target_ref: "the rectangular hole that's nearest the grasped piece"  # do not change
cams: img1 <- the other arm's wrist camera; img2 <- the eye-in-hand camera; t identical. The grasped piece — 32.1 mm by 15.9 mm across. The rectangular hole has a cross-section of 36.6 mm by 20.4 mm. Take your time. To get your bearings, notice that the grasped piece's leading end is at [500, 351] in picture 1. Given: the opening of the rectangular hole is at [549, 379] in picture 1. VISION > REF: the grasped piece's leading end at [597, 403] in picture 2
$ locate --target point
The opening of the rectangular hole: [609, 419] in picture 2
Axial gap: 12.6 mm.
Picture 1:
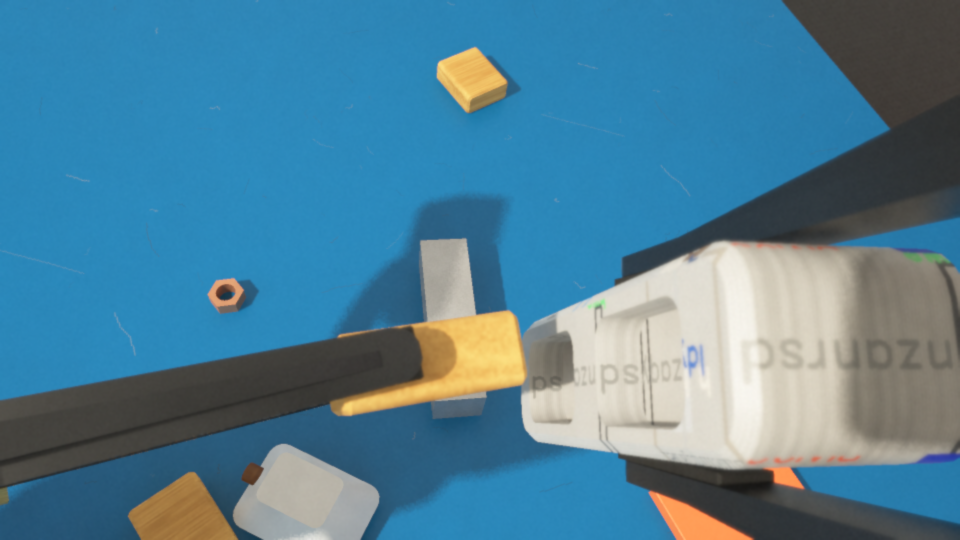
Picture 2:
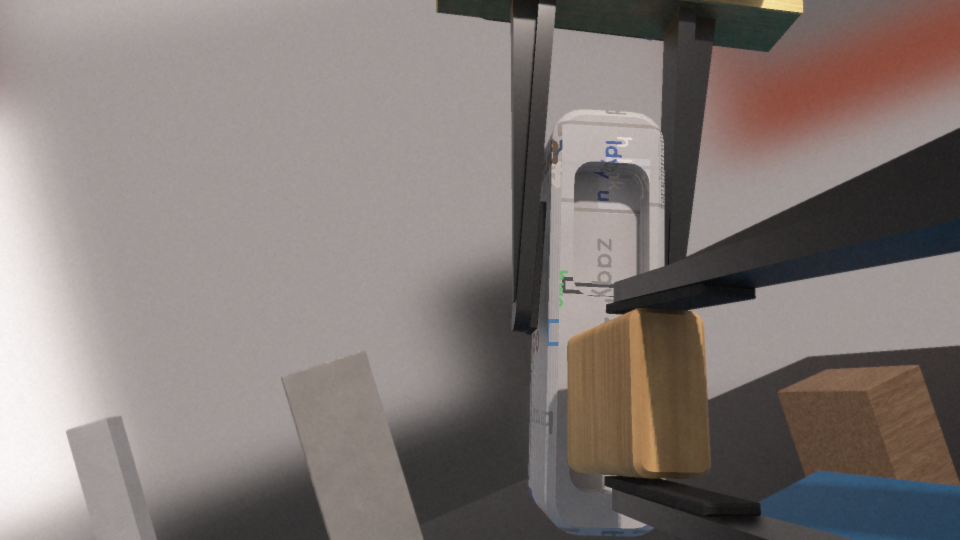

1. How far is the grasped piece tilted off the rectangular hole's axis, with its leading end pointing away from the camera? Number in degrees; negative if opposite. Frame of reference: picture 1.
6
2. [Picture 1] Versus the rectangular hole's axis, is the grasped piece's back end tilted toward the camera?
yes
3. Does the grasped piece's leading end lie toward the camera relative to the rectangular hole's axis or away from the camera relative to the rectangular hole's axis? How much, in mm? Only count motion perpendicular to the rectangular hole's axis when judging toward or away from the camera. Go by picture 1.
3.9 mm toward
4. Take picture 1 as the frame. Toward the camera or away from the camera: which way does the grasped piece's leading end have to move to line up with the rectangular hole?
away
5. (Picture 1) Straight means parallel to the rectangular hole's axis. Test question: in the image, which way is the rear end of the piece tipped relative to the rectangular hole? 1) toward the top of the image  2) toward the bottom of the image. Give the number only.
2
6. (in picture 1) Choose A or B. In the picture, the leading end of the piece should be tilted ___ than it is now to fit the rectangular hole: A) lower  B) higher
A
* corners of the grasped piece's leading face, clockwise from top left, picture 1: [477, 330], [516, 314], [528, 378], [486, 384]
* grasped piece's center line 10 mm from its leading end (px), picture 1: [458, 358]
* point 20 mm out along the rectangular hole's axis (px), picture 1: [465, 379]
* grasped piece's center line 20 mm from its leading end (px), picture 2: [632, 397]
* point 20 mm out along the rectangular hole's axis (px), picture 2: [630, 423]
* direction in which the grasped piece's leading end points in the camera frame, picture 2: [-0.23, 0.23, 0.95]
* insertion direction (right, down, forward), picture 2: [-0.06, 0.16, 0.99]
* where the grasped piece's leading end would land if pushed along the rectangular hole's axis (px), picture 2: [586, 402]
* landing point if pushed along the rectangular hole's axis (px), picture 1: [553, 352]
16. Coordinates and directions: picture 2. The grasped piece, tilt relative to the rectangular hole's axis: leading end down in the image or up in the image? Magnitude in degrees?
5 deg down
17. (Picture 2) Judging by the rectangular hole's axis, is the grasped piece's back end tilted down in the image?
no
